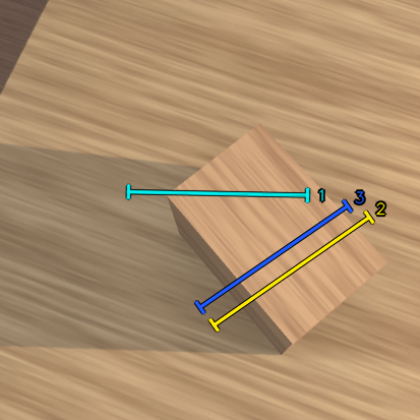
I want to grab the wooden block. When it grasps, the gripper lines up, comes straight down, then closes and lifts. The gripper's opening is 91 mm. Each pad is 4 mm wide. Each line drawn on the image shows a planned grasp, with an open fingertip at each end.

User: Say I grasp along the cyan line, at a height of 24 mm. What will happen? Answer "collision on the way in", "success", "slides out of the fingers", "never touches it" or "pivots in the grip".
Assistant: slides out of the fingers
